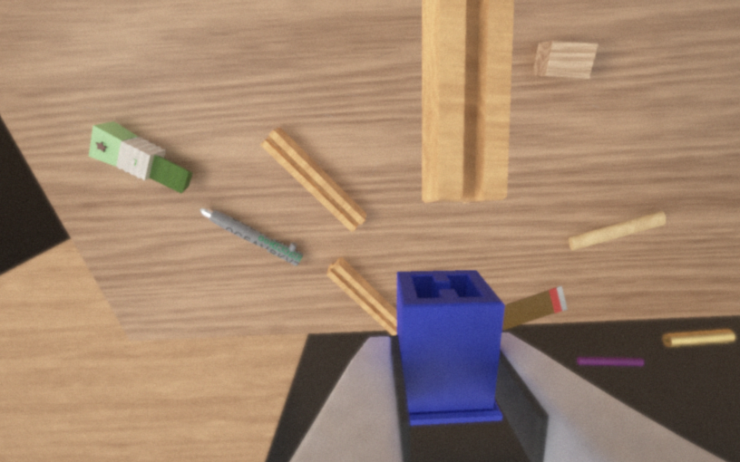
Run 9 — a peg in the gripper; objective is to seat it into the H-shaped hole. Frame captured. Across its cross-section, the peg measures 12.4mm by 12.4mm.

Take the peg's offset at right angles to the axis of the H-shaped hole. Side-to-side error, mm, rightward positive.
2.4 mm
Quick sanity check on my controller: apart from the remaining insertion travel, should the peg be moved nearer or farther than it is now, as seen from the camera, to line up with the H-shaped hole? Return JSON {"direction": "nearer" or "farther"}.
{"direction": "farther"}
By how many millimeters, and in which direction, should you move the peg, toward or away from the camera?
1.4 mm away from the camera
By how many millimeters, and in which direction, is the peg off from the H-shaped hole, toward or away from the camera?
1.4 mm toward the camera
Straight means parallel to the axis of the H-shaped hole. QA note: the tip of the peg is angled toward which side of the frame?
Right
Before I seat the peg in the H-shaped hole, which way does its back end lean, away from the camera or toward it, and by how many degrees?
Away from the camera, by 11 degrees.
